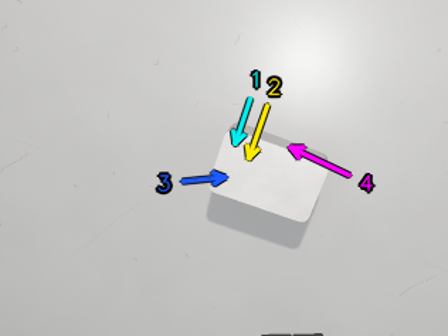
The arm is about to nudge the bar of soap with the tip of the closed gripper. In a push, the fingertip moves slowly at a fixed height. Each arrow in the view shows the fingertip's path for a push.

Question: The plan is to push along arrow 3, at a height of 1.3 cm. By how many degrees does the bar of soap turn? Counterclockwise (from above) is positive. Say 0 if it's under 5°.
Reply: 0
